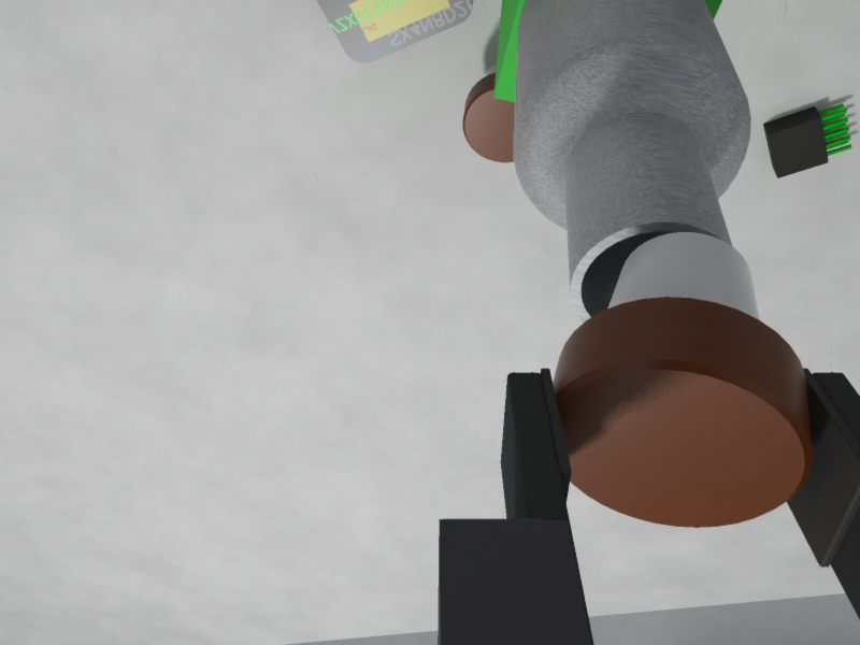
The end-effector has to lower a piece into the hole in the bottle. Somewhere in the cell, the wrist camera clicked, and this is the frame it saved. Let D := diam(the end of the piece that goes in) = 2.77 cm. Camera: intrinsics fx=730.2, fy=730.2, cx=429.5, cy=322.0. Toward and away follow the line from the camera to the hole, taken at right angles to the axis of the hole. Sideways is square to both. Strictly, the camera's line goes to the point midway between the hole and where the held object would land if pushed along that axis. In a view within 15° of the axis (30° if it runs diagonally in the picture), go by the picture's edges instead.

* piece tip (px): (684, 283)
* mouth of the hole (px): (653, 288)
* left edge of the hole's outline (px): (582, 302)
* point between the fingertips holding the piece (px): (662, 415)
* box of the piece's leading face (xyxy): [620, 232, 751, 329]
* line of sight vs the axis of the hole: 42°
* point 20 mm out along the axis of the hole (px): (665, 361)
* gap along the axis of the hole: 3.3 mm
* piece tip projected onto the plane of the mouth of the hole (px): (681, 272)

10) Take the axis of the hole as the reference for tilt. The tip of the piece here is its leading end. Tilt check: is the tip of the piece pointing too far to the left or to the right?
right

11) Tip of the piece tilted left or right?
Right

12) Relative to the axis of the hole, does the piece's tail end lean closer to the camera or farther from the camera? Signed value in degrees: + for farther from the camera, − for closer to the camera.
-4

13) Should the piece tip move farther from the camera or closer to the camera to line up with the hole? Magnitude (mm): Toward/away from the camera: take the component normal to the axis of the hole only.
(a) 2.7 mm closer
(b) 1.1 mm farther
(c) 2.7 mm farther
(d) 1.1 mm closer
c

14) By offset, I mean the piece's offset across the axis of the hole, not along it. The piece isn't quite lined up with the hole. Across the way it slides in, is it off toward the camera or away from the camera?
toward
